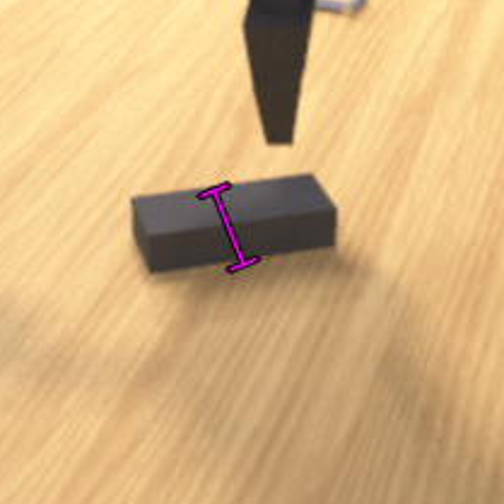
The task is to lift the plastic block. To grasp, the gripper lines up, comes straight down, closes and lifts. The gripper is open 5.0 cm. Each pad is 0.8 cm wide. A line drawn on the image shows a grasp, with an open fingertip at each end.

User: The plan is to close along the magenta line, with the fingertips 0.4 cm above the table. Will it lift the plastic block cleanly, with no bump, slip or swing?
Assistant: Yes
